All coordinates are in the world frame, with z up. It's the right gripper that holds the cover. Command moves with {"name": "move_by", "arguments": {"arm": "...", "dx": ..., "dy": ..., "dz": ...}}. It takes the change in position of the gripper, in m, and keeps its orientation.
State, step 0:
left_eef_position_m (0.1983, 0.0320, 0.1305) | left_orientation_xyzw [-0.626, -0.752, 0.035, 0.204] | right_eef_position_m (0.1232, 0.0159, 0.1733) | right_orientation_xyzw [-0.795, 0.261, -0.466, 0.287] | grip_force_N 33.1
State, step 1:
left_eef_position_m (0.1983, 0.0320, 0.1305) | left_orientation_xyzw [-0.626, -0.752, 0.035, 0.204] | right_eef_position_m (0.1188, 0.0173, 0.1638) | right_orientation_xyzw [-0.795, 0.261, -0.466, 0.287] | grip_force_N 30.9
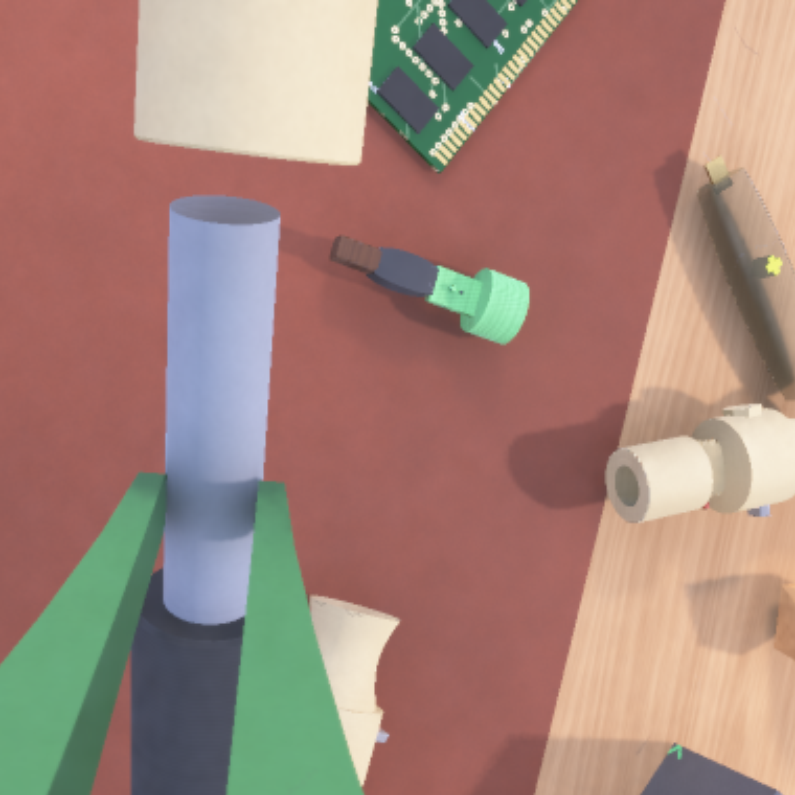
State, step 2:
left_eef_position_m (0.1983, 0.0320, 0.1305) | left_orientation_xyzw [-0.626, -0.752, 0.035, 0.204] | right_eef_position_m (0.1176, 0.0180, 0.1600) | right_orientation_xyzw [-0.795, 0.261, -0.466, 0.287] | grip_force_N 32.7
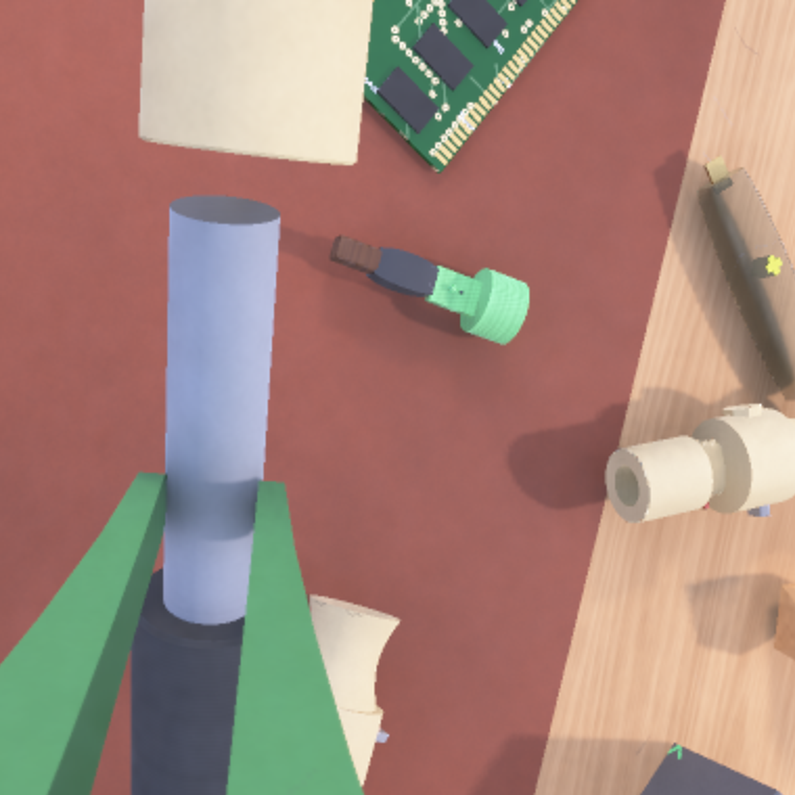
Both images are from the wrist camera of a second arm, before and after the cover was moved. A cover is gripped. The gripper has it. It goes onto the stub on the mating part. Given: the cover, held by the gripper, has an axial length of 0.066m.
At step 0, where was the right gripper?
(0.1232, 0.0159, 0.1733)
